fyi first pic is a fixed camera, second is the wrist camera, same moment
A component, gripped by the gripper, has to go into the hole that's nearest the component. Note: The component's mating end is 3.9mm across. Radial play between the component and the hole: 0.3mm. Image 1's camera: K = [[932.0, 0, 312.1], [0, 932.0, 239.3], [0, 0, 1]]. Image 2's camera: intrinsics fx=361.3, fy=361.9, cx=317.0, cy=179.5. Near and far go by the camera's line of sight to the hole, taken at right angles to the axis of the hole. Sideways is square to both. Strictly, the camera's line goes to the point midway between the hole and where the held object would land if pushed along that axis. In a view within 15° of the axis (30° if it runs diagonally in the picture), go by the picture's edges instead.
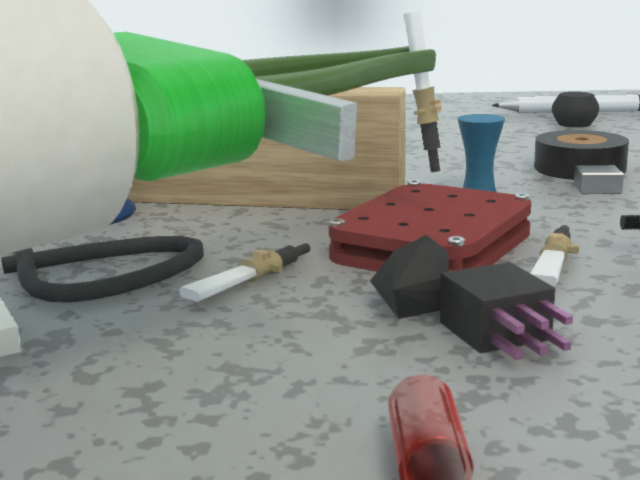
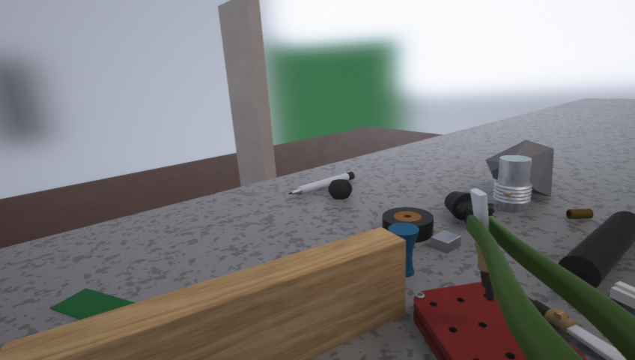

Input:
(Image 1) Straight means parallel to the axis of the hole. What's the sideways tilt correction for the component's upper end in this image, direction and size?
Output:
Right, 9°
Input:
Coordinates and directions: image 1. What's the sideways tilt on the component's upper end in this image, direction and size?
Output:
Left, 9°
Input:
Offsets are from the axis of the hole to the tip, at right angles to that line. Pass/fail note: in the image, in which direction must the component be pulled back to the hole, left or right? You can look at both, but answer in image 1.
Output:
Left
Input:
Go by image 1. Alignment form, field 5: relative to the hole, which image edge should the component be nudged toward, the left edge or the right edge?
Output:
Left edge
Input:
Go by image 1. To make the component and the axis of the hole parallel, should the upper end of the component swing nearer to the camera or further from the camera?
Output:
Nearer
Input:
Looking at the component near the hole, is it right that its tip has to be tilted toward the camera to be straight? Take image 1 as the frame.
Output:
No
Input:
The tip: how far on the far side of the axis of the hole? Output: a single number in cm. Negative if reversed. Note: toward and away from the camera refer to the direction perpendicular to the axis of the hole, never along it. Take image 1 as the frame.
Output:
-0.15
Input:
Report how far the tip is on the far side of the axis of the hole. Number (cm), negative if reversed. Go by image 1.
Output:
-0.15
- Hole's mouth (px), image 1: (428, 209)
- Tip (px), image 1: (435, 171)
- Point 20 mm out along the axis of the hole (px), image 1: (429, 160)
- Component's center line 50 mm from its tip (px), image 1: (416, 42)
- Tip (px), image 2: (490, 298)
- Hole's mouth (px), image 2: (482, 324)
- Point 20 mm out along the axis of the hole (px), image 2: (485, 292)
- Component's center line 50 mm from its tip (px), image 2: (480, 213)
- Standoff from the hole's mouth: 1.60 cm
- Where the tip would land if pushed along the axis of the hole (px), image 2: (487, 324)
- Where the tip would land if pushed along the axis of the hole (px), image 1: (434, 210)
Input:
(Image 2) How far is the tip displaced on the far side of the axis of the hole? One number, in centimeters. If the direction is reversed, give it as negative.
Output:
+0.14
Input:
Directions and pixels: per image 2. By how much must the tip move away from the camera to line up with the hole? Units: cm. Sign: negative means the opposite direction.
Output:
-0.14
